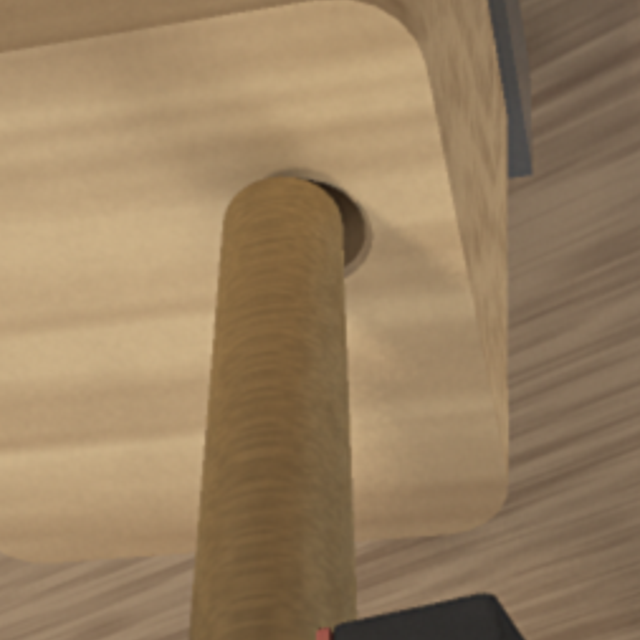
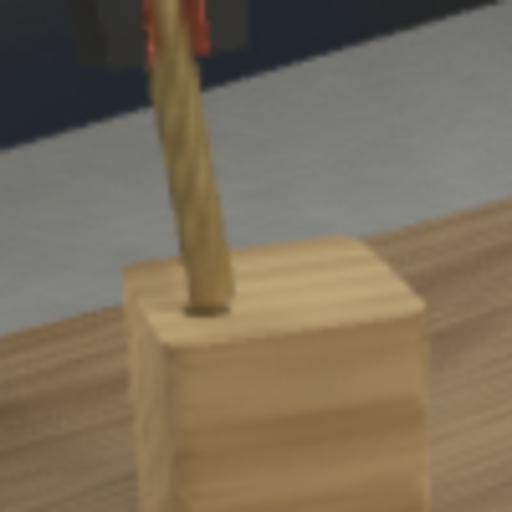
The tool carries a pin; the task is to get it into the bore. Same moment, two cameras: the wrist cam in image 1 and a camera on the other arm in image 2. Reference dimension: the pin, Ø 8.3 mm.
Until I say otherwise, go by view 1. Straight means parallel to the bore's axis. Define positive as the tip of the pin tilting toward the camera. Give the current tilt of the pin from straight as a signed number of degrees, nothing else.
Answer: -4

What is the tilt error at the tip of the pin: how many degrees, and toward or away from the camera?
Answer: 4° away from the camera

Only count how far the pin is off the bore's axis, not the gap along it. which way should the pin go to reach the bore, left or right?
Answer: right

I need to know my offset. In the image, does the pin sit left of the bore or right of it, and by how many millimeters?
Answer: Left of it, 1.7 mm

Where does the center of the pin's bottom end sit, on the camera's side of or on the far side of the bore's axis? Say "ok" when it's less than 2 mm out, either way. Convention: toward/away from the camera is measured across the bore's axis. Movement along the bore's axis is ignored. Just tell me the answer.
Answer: camera's side

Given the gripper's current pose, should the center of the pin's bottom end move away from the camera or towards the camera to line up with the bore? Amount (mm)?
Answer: away, 2.4 mm

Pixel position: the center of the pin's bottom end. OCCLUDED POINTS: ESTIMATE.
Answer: (282, 228)

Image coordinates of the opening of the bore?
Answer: (305, 233)

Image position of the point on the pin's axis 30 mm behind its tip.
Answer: (275, 528)

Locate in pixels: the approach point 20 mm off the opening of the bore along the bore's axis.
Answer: (272, 422)

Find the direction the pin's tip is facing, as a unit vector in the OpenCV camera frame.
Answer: [0.04, -0.57, 0.82]

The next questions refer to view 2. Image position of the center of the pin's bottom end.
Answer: (212, 295)

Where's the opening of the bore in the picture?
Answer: (206, 308)

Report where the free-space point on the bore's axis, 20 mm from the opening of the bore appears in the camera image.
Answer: (199, 199)

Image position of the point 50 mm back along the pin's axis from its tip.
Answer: (163, 20)

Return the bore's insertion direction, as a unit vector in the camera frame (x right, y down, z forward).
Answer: [0.07, 0.98, 0.20]

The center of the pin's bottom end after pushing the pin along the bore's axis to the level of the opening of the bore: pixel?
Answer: (213, 313)

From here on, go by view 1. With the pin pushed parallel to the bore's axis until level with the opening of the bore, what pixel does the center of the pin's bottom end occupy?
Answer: (287, 202)

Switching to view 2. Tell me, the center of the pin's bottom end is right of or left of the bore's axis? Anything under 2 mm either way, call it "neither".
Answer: neither

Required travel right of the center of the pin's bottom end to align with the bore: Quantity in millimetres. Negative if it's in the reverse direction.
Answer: -1.2
